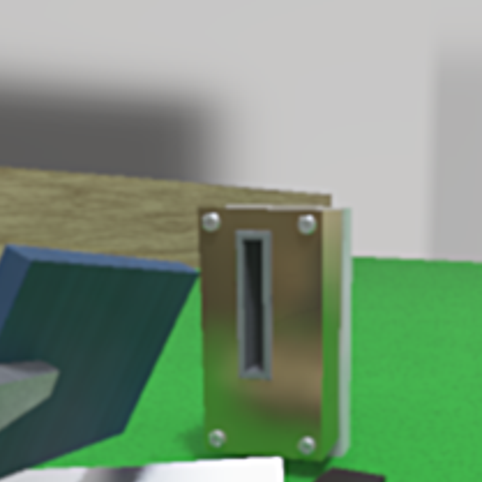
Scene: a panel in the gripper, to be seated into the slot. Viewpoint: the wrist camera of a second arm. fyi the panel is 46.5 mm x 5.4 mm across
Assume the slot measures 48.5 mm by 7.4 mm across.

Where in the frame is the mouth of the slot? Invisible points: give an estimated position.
(253, 306)
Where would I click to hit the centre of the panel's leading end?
(153, 349)
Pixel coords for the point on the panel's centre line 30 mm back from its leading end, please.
(81, 361)
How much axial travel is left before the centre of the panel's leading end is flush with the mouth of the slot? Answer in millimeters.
73 mm
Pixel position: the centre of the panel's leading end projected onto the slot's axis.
(148, 344)
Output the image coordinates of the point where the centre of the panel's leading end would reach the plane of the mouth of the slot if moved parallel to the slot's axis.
(257, 310)
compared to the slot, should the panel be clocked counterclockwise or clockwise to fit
counterclockwise
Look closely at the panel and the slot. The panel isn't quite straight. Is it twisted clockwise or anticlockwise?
clockwise
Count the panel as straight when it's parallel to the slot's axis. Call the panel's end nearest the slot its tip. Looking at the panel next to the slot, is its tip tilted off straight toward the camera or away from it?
Its tip is tilted off away from the camera.
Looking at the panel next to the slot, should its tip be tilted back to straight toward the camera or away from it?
Its tip should be tilted back toward the camera.
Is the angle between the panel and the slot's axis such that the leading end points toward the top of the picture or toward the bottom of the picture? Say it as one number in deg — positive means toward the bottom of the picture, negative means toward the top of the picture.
6
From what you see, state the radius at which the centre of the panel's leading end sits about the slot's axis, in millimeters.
2 mm
